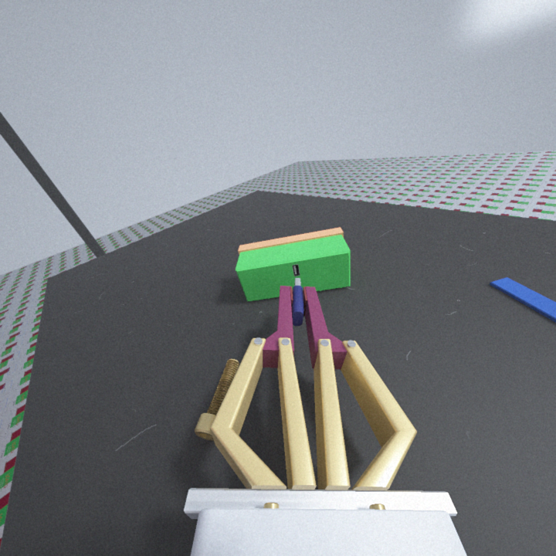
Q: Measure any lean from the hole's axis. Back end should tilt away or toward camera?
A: away
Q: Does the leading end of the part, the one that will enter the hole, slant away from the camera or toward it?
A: away
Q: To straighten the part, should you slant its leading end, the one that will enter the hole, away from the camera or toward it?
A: toward
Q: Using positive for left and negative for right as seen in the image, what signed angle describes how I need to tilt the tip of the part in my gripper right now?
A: 3.2°
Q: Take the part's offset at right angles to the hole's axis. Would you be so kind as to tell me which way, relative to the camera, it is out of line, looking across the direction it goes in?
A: Toward the camera
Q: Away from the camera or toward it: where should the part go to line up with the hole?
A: Away from it
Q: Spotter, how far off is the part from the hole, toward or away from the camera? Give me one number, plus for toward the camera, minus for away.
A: +4 mm
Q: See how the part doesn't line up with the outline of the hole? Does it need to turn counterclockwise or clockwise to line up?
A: counterclockwise
